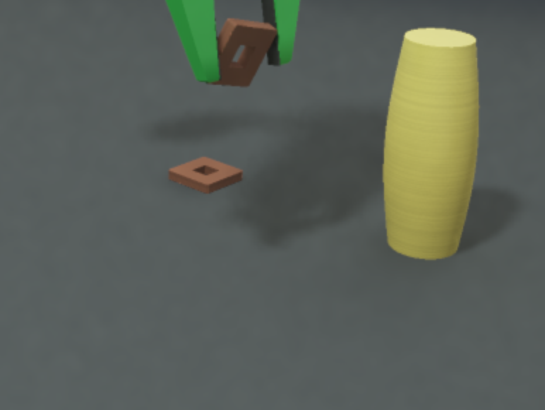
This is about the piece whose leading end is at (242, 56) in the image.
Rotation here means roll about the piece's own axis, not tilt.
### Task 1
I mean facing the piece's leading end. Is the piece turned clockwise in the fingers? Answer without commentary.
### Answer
Yes
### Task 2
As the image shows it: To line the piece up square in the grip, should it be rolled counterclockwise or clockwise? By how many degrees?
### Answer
Counterclockwise, 16°
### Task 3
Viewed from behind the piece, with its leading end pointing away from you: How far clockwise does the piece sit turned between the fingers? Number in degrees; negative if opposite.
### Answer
-16
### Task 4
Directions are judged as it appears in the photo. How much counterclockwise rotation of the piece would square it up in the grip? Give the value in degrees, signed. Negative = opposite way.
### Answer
16
